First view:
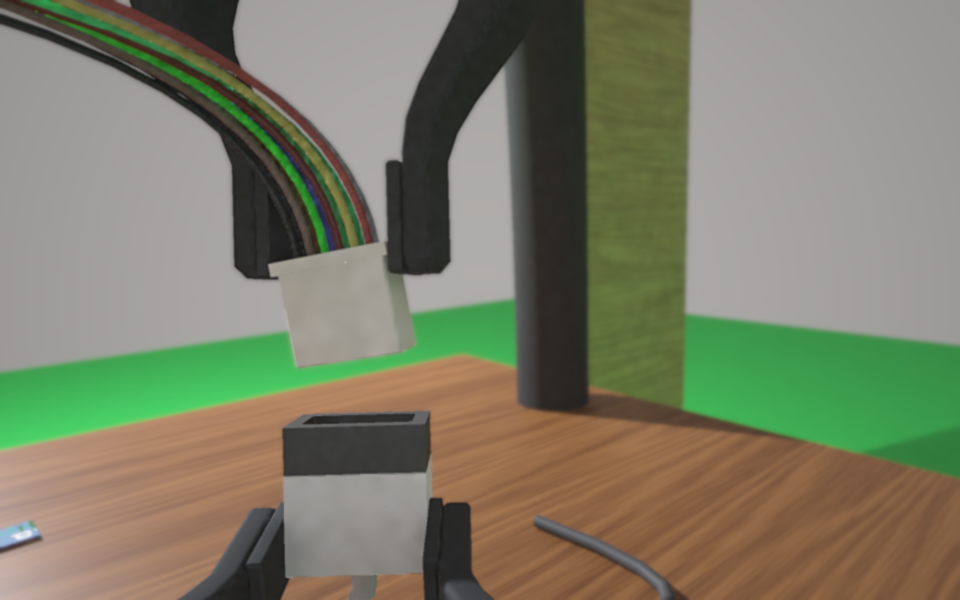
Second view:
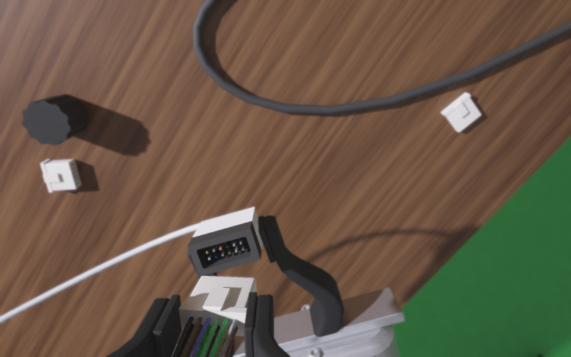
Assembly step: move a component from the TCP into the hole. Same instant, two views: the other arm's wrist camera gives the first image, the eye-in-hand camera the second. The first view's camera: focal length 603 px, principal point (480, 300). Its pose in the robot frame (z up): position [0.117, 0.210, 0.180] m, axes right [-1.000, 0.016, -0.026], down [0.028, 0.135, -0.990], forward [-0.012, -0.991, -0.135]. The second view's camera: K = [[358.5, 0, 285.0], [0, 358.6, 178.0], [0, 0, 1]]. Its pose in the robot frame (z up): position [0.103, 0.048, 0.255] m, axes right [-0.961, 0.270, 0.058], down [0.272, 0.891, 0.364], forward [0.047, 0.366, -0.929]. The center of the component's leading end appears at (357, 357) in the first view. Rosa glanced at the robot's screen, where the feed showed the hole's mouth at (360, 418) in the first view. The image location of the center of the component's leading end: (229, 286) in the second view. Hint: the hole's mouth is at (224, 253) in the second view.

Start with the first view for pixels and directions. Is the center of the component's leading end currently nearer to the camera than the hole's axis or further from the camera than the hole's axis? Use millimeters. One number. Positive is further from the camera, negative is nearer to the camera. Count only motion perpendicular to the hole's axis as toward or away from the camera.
-7.1

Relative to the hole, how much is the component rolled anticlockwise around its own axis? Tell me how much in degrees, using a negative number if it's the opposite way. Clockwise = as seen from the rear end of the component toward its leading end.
-15

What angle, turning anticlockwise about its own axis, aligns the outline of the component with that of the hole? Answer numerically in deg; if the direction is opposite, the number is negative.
15

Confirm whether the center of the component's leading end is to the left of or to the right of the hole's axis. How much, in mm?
Left, 0.3 mm

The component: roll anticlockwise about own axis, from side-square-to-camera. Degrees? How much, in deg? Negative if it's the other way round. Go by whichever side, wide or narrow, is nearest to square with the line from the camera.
-26

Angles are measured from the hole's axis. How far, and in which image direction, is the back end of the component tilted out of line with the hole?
9° to the left

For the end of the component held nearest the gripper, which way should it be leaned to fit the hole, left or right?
right

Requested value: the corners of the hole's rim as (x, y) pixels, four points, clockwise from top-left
(300, 424), (312, 416), (416, 413), (411, 421)

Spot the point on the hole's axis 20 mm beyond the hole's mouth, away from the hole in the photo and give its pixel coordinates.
(357, 301)

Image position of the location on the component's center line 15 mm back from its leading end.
(339, 263)

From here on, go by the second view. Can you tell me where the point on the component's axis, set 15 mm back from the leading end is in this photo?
(215, 318)

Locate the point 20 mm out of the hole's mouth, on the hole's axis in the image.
(214, 282)

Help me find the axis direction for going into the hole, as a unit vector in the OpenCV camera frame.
[-0.02, -0.24, 0.97]

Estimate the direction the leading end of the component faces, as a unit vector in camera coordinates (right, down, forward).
[0.11, -0.33, 0.94]

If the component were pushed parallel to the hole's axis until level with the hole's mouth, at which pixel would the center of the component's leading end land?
(233, 269)

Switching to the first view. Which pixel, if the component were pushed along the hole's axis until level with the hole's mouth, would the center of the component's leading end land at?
(358, 427)

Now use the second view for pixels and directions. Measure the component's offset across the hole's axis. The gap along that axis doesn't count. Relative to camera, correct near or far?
Near

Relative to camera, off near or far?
Far

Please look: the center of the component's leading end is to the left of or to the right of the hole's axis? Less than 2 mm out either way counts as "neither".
Right

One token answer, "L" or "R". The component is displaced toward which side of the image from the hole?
R
